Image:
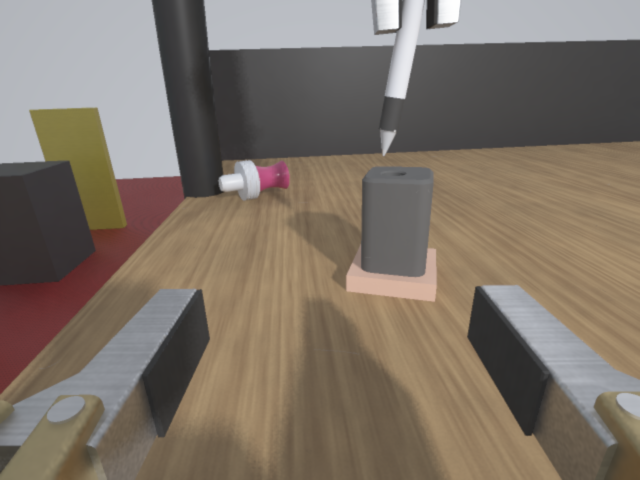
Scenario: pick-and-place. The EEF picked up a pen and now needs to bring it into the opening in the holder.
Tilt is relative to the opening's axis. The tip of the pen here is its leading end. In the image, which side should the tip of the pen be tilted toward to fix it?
Right
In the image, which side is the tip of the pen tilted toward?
Left
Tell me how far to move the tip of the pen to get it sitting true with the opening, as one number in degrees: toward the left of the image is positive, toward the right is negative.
-9°
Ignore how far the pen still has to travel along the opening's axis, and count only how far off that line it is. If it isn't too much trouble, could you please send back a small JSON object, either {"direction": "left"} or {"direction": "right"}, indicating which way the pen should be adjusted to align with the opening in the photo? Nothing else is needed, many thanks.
{"direction": "right"}
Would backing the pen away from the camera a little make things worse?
Yes
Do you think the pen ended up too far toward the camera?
No
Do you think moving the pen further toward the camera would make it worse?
No
